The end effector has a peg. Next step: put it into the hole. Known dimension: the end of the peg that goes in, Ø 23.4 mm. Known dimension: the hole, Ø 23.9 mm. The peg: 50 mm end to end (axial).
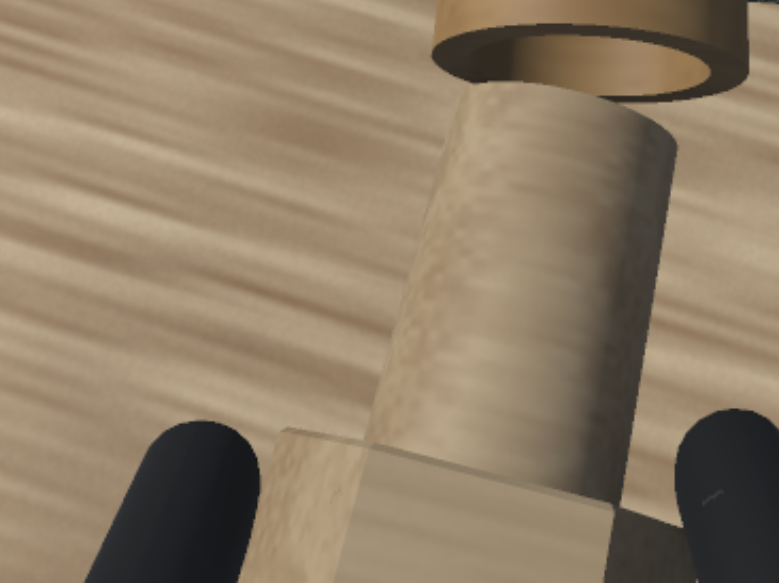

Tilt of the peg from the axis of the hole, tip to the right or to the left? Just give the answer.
right

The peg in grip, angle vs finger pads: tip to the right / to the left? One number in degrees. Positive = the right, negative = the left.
13.8

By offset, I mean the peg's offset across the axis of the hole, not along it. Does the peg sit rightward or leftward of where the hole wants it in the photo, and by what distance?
Leftward, 2 mm

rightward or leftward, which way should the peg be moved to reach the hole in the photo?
rightward

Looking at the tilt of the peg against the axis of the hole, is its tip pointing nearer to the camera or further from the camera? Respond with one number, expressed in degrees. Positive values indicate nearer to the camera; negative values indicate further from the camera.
-6.2

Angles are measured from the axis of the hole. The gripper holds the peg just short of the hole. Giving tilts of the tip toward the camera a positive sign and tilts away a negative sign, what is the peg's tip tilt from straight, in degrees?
-6.2°

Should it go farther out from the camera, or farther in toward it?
Farther in toward the camera, 8 mm.

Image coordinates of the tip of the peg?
(565, 126)

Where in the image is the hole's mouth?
(588, 68)

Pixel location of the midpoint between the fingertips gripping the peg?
(470, 474)

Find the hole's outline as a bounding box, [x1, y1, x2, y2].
[469, 35, 710, 95]

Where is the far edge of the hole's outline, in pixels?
(586, 95)

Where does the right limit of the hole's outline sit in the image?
(709, 75)

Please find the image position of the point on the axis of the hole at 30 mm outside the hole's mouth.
(571, 410)

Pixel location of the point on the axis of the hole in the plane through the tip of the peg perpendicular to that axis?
(586, 111)

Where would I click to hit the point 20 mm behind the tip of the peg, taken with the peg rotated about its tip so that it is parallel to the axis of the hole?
(553, 338)

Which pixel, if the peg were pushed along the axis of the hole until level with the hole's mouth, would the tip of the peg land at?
(567, 85)
